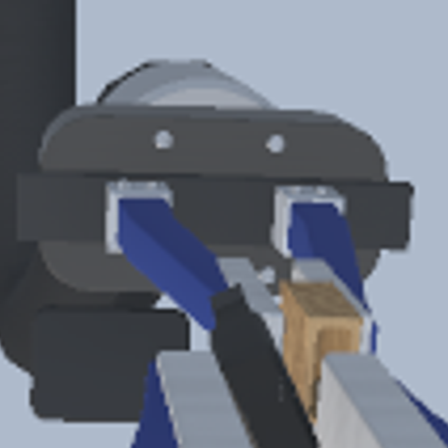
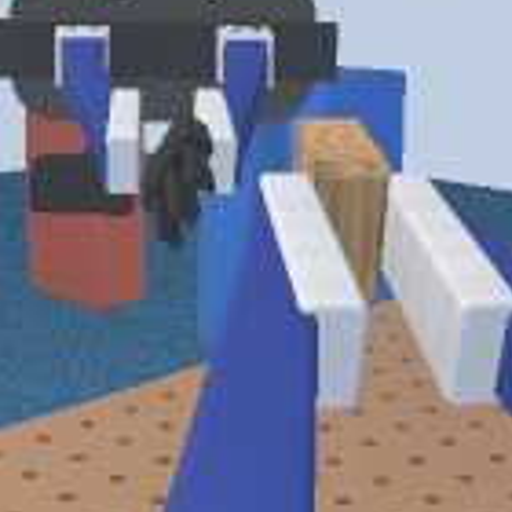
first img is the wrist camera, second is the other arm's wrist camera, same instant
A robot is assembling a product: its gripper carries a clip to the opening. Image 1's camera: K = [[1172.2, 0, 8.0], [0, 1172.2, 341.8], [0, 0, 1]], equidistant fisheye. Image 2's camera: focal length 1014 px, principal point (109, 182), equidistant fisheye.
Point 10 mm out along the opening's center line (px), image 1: (343, 393)
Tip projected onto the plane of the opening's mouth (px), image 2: (191, 267)
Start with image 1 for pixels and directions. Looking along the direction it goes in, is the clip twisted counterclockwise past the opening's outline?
Yes.
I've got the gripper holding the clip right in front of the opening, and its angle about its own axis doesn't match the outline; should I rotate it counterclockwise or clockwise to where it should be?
Rotate it 28° clockwise.
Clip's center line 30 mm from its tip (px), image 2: (175, 163)
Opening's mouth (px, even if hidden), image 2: (322, 180)
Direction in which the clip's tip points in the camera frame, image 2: [0.01, 0.35, -0.94]
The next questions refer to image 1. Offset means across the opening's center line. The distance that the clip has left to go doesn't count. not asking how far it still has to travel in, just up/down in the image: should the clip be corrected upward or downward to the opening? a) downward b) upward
a
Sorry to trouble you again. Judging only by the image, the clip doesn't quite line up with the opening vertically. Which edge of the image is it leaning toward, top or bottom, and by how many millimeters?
Top, 16.1 mm
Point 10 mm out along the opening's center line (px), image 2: (313, 161)
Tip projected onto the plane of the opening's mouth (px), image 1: (220, 286)
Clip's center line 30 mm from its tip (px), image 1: (268, 404)
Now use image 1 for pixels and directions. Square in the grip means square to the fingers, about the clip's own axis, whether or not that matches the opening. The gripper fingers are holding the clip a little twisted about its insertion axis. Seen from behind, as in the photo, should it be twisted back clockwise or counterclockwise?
Clockwise
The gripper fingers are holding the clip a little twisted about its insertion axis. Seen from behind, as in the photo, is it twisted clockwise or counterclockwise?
Counterclockwise
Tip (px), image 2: (186, 214)
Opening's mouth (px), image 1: (330, 374)
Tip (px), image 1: (243, 330)
